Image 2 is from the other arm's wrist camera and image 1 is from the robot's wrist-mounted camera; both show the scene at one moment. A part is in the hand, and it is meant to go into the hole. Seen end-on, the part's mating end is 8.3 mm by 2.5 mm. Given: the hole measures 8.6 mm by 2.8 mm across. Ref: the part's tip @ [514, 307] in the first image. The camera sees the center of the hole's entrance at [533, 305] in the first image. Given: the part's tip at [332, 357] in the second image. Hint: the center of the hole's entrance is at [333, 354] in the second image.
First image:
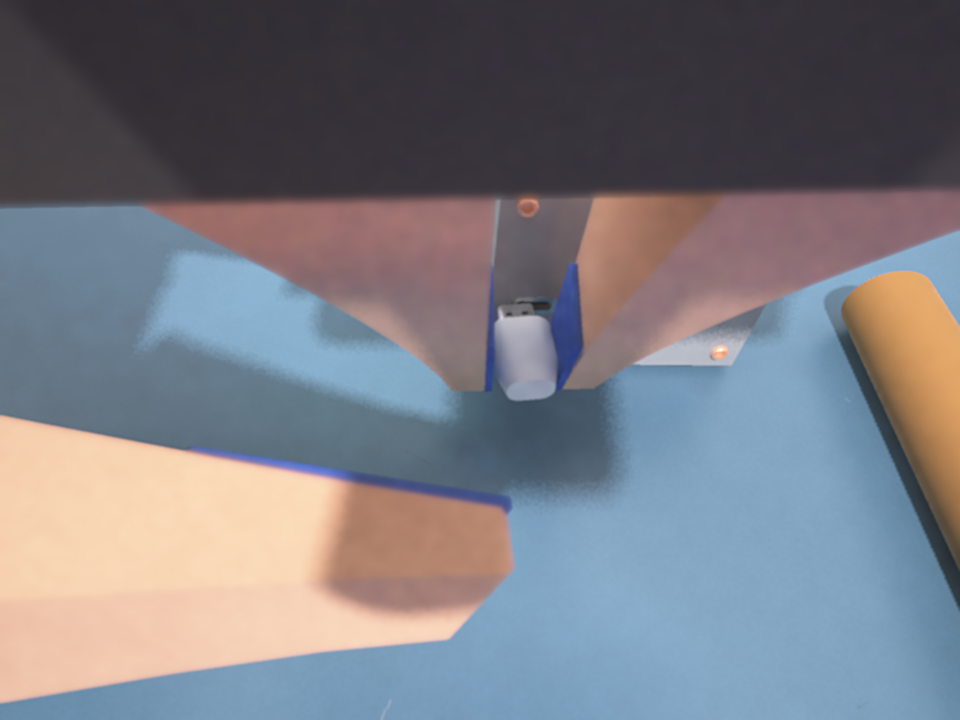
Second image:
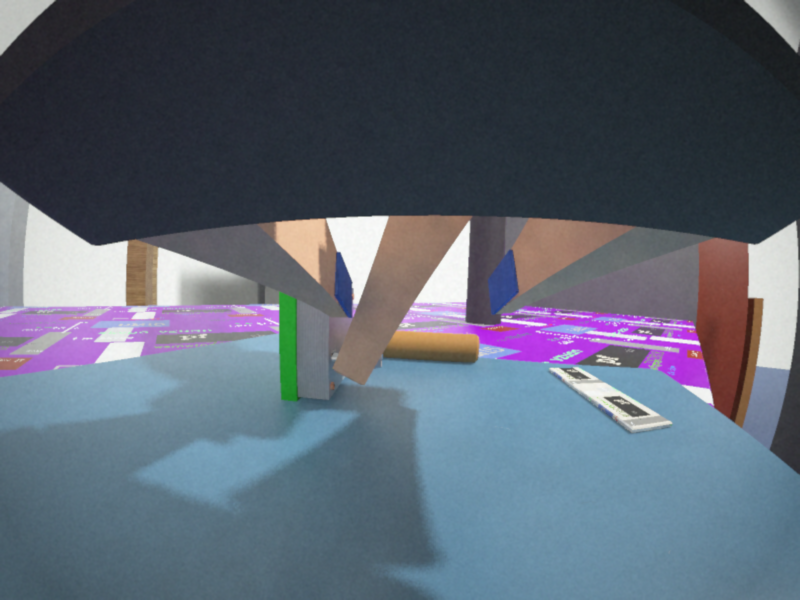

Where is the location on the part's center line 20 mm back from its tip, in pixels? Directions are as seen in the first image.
[527, 373]
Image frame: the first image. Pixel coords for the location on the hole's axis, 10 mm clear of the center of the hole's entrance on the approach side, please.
[538, 337]
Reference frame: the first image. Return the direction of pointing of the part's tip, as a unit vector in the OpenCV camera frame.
[-0.10, -0.75, 0.65]
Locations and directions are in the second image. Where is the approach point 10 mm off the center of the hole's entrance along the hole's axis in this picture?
[353, 356]
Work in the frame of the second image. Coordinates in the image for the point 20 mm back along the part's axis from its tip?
[372, 359]
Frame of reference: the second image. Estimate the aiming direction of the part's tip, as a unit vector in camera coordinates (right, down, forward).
[-1.00, -0.04, -0.03]
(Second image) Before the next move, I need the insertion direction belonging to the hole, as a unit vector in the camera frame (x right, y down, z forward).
[-1.00, -0.04, 0.03]
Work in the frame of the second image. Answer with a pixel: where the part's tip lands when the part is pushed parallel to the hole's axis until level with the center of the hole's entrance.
[331, 357]
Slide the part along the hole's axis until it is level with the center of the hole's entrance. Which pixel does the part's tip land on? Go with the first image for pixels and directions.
[514, 306]
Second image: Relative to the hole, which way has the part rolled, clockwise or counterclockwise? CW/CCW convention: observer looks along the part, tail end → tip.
counterclockwise
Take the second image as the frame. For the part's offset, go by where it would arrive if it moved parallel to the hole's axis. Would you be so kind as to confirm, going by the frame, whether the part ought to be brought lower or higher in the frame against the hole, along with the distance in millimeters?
Higher, 1 mm
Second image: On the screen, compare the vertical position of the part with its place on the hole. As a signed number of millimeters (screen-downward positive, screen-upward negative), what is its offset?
+1 mm
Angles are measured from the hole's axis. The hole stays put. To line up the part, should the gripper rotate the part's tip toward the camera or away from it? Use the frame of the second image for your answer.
Rotate the tip 3° away from the camera.
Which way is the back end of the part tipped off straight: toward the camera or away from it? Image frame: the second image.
The back end is tipped away from the camera.
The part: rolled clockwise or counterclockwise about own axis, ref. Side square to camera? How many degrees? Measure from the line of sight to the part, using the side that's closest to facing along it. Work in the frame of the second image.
Hard to tell from this view: somewhere between 3° counterclockwise and 31° counterclockwise. I'd look again from closer, or from another side.
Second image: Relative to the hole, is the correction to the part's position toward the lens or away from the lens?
Away from the lens
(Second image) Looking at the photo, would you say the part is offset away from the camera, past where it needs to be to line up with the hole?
No
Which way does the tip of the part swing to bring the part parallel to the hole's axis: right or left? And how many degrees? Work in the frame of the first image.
right, 3°
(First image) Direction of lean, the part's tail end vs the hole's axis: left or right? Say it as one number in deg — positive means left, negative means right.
-3
